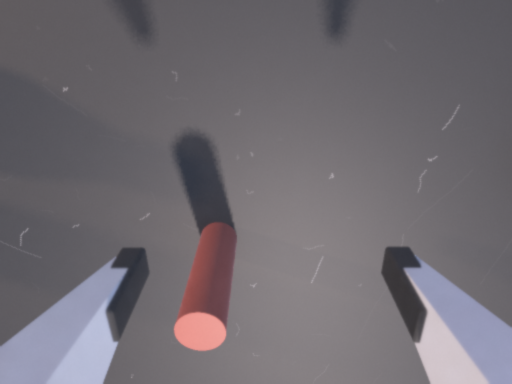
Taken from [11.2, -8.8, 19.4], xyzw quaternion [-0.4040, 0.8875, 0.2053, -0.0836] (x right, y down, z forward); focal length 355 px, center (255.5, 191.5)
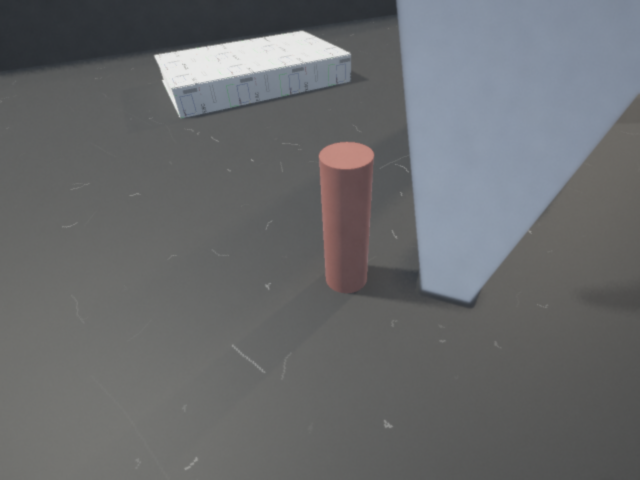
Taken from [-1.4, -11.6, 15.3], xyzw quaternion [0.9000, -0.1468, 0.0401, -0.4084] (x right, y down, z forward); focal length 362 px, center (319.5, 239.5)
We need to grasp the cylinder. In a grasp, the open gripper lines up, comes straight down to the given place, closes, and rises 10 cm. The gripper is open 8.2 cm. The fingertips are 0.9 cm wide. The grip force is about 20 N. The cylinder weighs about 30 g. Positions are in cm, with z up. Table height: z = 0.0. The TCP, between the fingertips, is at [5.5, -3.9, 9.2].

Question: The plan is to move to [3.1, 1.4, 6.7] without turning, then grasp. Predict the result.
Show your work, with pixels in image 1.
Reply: Open fingertips: [125, 318] and [296, 318]
Their height above the table: 6.7 cm
Way in: clear.
The fingers overlap it by 1.0 cm from their tips.
Width at the pads: 2.3 cm
Once gripped, the pads press on it head-on.
Weight: about 30 g
Center of mass: [211, 276], 0.2 cm horizontally from the middle of where it's gripped
The pads can hold that.
Answer: It's held firmly, and lifts cleanly.

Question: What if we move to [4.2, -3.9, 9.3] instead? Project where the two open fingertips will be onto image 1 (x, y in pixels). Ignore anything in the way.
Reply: [173, 283] and [402, 283]

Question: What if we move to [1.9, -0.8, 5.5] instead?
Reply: [181, 293] and [344, 293]

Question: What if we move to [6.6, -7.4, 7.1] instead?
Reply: [204, 157] and [430, 155]
